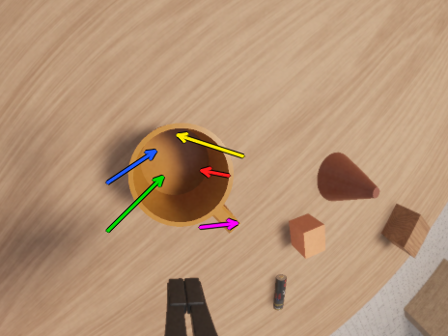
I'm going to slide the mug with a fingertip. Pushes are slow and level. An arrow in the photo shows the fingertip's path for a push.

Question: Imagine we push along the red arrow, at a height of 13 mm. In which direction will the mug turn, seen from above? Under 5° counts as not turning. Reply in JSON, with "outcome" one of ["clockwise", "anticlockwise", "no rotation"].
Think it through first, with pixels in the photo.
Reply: The push goes from [228, 175] to [201, 170].
In the photo, it goes mostly left.
The center of mass is at [182, 171]. Projected to the push's height, it's at [180, 167].
The push's line passes through the center of mass.
Pushing left, through the center of mass, slides it with almost no turn.
Answer: {"outcome": "no rotation"}
